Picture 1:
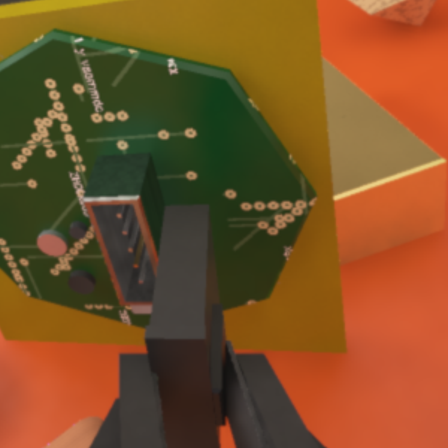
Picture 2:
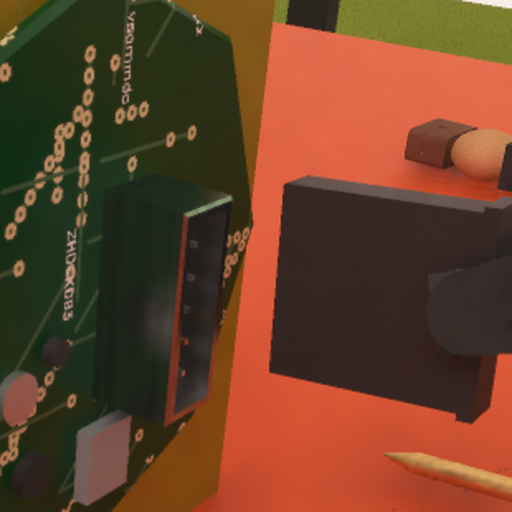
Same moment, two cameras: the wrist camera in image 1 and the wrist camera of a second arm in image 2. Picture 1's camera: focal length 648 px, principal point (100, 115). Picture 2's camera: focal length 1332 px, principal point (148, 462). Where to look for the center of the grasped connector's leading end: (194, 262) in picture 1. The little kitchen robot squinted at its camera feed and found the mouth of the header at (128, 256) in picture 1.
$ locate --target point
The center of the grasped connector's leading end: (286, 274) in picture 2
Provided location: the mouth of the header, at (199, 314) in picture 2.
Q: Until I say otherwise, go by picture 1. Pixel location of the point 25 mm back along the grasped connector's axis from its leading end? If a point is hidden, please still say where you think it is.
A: (186, 396)

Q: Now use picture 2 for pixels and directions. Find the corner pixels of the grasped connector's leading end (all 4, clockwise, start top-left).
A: (282, 182), (305, 174), (290, 358), (267, 372)

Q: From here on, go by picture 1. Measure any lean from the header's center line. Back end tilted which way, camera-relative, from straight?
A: Toward the camera.

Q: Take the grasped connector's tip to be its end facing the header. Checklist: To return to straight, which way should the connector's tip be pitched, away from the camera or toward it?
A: The tip should be pitched 6° toward the camera.

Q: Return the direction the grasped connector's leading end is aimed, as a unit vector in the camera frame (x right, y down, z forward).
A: [0.17, -0.50, 0.85]

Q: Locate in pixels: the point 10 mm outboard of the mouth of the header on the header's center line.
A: (117, 301)

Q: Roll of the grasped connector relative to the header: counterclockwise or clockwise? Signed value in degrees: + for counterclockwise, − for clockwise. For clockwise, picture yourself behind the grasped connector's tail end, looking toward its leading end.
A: -4

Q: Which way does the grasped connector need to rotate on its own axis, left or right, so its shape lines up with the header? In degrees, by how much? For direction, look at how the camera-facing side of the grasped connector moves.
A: Left, 4°

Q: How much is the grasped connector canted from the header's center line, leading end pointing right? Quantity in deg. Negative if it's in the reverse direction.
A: -3

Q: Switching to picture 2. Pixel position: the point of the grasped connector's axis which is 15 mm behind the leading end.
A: (399, 295)

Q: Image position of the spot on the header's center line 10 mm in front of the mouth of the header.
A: (270, 338)

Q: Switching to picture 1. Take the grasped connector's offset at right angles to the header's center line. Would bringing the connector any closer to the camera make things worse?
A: Yes

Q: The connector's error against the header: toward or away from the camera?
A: Toward

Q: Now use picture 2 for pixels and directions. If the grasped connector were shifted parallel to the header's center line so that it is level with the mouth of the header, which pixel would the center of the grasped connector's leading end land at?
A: (257, 265)

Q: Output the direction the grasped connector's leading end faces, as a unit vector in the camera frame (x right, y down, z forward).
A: [-0.86, -0.23, 0.46]

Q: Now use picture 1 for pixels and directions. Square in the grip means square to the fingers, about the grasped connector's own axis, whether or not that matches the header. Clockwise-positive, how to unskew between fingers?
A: +10°

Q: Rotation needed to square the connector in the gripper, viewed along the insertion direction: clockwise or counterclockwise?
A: Clockwise

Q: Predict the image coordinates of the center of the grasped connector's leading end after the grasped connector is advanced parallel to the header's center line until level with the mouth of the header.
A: (197, 243)

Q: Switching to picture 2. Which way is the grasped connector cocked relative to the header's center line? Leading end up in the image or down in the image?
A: Down

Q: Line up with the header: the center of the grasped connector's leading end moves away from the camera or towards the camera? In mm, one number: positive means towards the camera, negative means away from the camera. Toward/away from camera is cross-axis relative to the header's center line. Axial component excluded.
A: 10

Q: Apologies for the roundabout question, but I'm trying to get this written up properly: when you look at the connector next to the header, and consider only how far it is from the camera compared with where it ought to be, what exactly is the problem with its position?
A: It's too far from the camera
